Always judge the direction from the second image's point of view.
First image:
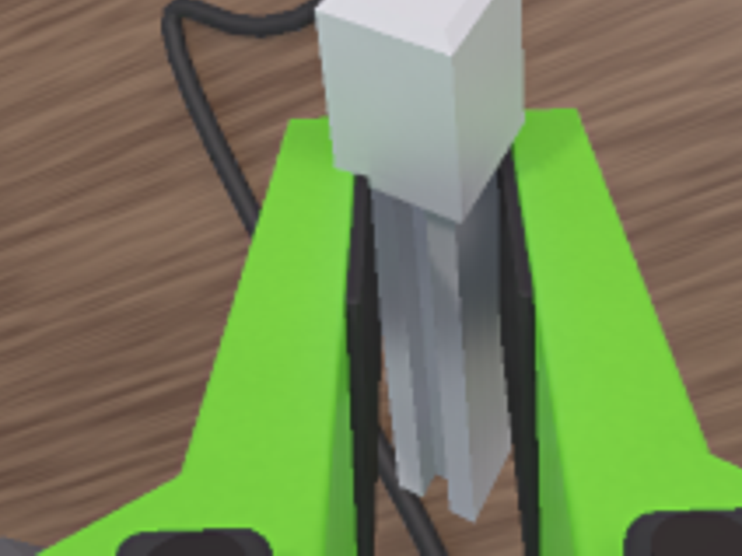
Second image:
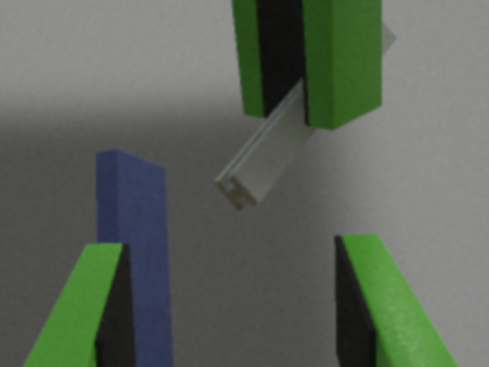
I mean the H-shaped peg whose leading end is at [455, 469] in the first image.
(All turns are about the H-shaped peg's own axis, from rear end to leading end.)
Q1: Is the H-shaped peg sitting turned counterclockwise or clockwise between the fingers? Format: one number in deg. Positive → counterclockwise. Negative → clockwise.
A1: +29
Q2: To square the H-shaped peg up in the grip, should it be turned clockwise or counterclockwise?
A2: Clockwise
